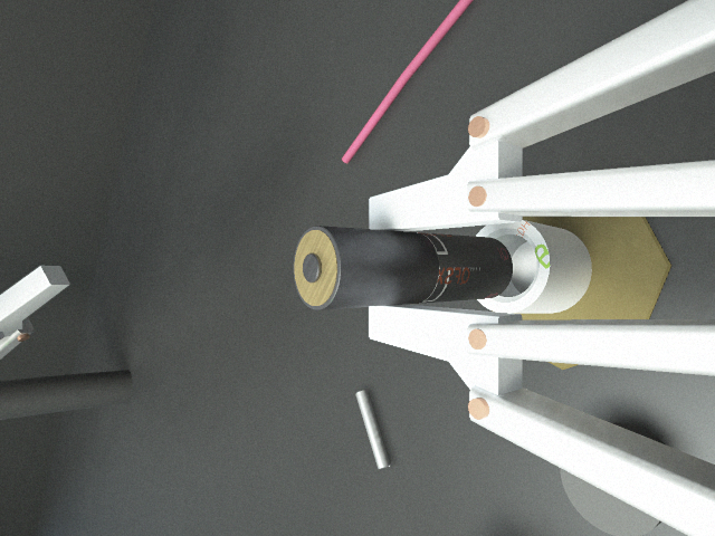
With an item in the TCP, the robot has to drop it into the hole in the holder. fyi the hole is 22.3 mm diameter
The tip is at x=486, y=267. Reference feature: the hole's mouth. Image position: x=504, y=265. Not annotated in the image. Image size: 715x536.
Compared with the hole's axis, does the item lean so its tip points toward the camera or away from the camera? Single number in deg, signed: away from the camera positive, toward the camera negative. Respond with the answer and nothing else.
-0.4
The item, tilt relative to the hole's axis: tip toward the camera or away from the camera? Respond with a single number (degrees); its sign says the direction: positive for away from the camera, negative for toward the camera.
-0.4
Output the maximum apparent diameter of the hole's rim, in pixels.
63
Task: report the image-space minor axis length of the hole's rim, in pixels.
55
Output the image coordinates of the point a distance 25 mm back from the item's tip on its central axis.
x=436, y=267
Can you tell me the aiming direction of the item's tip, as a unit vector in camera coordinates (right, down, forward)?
[0.78, 0.00, 0.63]
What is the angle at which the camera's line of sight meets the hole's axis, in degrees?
33.4
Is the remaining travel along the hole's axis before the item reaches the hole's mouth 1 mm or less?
No
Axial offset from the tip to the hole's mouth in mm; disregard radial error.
8.8 mm
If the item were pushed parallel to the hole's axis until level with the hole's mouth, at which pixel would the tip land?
x=501, y=269
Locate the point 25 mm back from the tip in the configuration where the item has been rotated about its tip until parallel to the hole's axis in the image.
x=437, y=263
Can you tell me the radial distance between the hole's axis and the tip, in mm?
1.9
